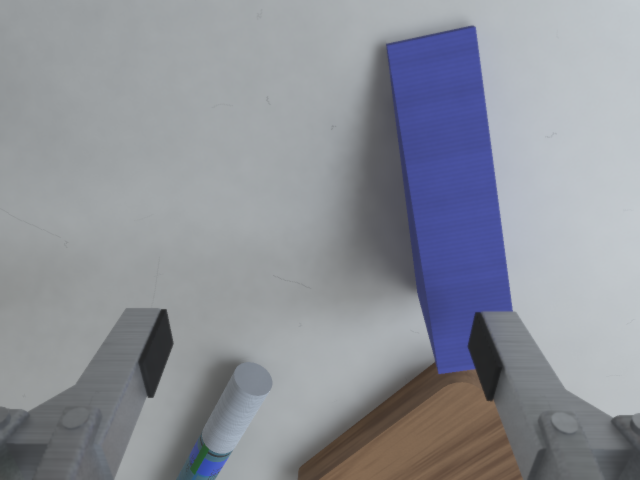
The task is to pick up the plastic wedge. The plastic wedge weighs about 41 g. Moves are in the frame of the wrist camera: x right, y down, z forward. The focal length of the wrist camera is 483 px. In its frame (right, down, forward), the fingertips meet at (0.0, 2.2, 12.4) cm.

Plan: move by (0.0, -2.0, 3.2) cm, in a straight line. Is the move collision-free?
No.

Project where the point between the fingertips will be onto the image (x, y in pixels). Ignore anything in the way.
(321, 247)

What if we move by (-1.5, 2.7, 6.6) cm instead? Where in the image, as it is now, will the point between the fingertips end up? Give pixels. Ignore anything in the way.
(283, 365)

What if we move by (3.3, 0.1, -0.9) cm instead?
(461, 340)
